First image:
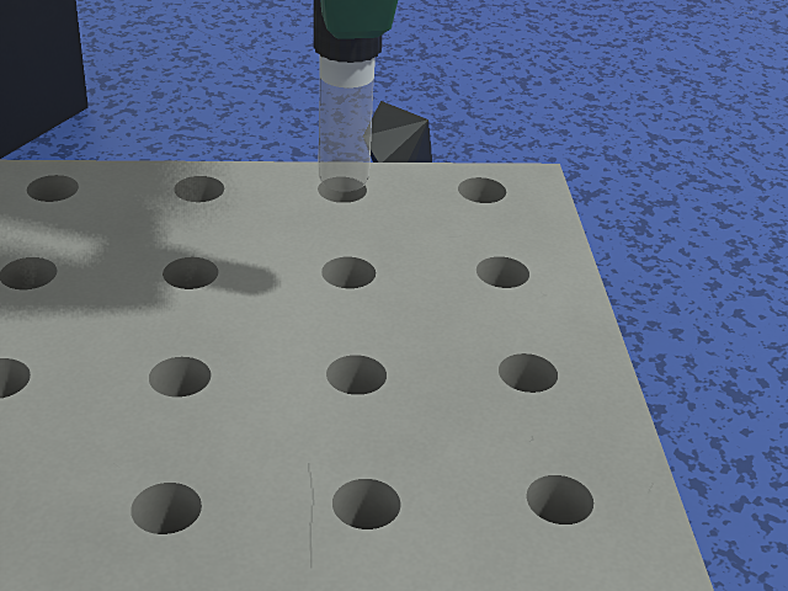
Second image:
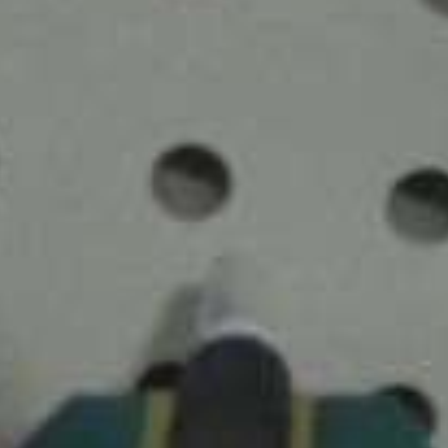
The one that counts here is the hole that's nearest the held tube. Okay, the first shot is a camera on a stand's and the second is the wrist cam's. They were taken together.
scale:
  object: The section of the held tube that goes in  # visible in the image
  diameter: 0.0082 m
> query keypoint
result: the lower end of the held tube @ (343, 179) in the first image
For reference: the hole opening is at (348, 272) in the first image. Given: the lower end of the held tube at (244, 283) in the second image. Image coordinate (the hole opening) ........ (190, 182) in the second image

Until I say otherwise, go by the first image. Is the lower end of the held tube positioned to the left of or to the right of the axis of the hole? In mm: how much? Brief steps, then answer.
Leading end at (343, 179), hole at (348, 272)
Gap along the axis ≈ 23.8 mm
Pushed straight in, it lands at (340, 297)
Its miss has a component of 7.8 px to the left
Scale that way ≈ 5.71 px/mm
Offset = 7.8 / 5.71 = 1.4 mm
Answer: 1.4 mm left
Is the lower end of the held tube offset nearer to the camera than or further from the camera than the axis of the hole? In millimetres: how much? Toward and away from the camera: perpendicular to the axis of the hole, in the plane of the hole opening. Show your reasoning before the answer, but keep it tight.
The first image: leading end at (343, 179), hole at (348, 272)
The second image: leading end at (244, 283), hole at (190, 182)
Let g be the gap along the axis, d the offset away from the first image's camera, and s the offset to the right in the first image
s ≈ -1.4 mm
In the first image it looks 14.9 mm out along the axis: 0.81 g + 0.59 d = 14.9
In the second image it looks 7.5 mm across the axis (right is positive): -1.0 d - 0.03 s = 7.5
Solving: g = 23.8 mm, d = -7.5 mm
Answer: 7.5 mm nearer
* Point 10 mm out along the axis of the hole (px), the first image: (350, 225)
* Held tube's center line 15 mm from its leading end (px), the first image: (346, 95)
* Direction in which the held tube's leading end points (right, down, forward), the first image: [-0.06, 0.80, 0.60]
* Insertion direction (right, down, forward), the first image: [-0.06, 0.80, 0.60]
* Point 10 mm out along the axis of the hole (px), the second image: (184, 213)
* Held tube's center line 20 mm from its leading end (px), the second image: (237, 370)
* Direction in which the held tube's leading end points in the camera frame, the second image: [0.01, -0.28, 0.96]
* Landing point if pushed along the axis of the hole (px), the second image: (251, 203)
